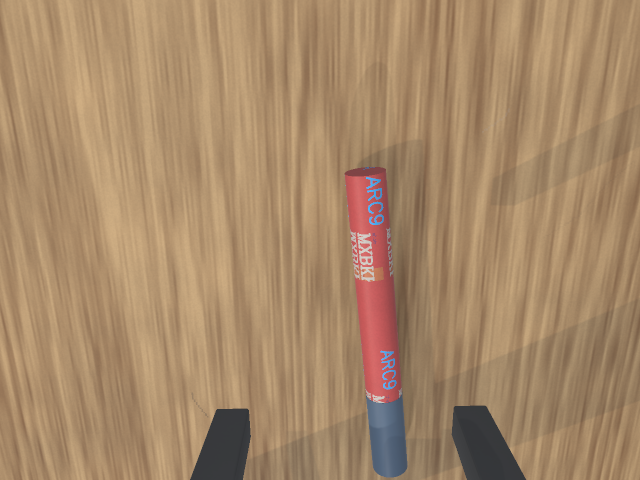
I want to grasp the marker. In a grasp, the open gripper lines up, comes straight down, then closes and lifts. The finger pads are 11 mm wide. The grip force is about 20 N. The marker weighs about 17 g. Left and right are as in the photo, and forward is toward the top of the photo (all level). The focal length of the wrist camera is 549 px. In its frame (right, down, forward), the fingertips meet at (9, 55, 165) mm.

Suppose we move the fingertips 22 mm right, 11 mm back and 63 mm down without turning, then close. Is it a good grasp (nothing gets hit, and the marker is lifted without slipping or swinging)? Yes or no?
No
